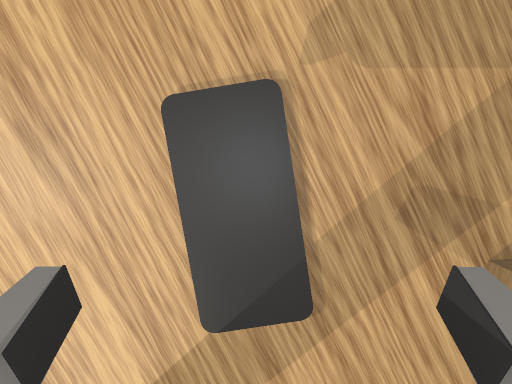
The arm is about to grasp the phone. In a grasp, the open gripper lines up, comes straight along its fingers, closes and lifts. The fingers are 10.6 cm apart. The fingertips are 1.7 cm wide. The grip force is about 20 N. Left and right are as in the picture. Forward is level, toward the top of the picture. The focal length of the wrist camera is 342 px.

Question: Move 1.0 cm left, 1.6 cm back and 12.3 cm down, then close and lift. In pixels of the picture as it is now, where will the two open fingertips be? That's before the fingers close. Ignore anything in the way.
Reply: [161, 237] and [324, 237]

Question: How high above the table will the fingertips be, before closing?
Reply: 0.9 cm

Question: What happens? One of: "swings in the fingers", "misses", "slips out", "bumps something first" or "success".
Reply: success

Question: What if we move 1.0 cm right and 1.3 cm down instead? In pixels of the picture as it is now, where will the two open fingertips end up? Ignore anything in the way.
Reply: [127, 271] and [453, 272]

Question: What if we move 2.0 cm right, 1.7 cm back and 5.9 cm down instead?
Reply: [186, 272] and [415, 272]

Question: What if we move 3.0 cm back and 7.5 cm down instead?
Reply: [155, 285] and [361, 285]

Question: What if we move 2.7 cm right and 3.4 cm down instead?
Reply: [192, 252] and [467, 252]
